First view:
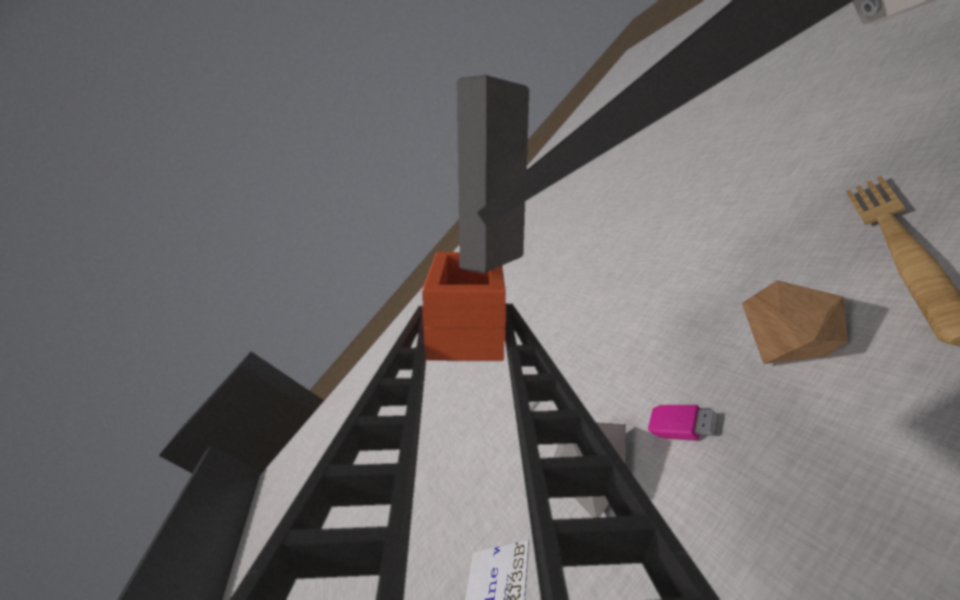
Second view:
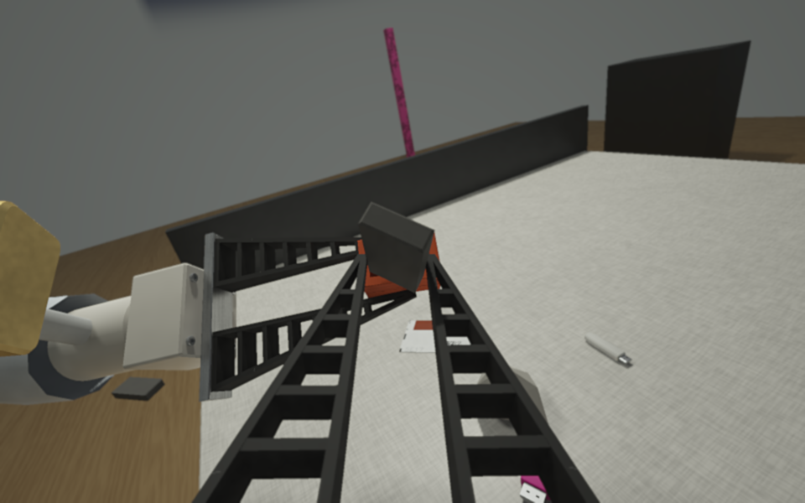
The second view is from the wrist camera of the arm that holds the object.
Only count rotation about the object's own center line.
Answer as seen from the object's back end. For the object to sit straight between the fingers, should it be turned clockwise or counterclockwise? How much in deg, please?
Counterclockwise, 26 degrees
